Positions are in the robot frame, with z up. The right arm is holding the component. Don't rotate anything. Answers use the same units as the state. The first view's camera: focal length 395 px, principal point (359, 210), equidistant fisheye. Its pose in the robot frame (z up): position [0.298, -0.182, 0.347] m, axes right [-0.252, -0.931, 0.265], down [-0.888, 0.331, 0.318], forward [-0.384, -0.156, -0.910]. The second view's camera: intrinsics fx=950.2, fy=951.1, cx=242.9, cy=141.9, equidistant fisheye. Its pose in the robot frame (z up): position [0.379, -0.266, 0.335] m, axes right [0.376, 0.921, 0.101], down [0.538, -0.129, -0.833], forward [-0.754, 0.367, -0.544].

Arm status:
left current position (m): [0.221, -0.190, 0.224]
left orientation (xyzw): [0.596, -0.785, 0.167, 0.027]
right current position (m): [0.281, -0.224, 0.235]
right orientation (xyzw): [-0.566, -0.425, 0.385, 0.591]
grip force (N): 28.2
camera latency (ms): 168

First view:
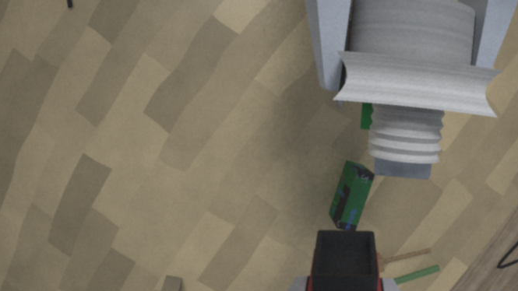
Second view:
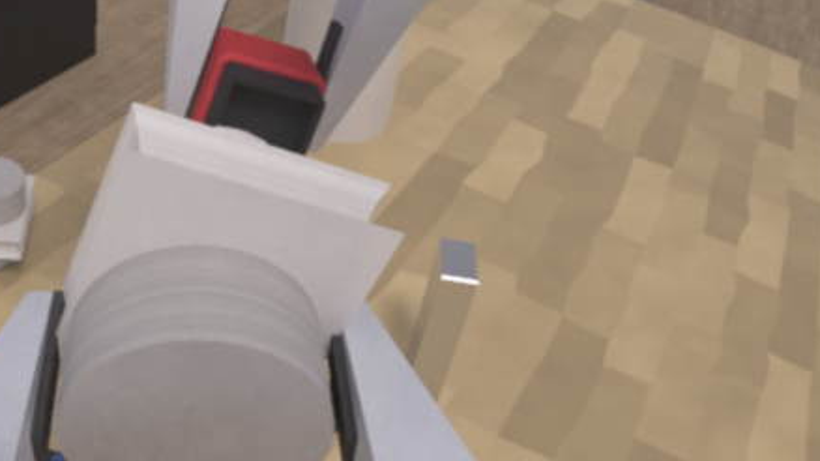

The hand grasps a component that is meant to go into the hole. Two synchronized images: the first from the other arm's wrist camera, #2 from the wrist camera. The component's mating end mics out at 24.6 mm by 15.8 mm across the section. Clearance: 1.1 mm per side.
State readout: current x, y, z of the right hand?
[0.281, -0.224, 0.235]

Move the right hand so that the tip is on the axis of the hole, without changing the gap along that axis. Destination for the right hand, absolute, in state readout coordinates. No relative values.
[0.285, -0.210, 0.231]

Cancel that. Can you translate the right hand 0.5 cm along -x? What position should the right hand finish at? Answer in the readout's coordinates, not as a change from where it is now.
[0.276, -0.224, 0.235]
